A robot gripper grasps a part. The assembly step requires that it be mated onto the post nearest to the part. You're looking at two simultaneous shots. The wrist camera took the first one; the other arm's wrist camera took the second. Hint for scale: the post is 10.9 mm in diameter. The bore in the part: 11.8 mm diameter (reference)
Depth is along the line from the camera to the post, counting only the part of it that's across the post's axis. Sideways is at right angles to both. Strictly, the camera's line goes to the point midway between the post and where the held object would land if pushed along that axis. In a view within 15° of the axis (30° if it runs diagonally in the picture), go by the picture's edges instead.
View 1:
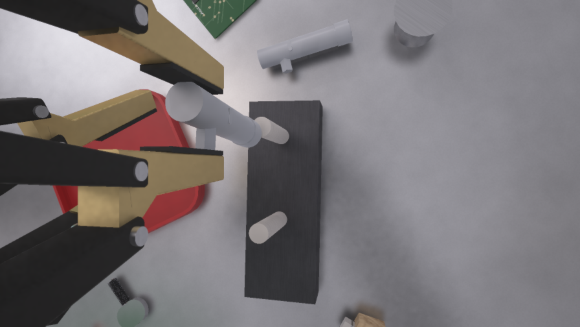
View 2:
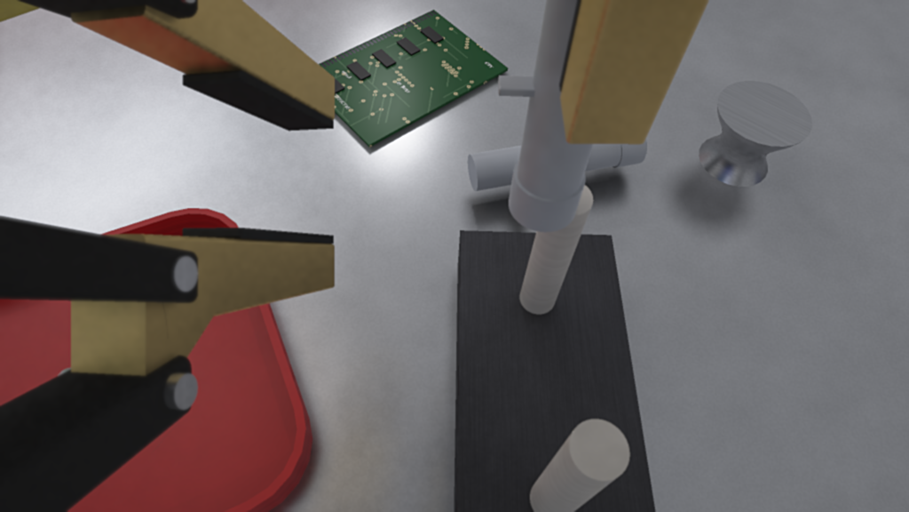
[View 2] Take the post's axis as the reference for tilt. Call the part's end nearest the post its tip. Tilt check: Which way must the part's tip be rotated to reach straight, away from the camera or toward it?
The tip must be rotated 3° away from the camera.
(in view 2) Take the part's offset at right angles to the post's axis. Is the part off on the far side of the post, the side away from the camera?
No
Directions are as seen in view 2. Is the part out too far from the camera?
No
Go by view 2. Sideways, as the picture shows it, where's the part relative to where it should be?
Too far left
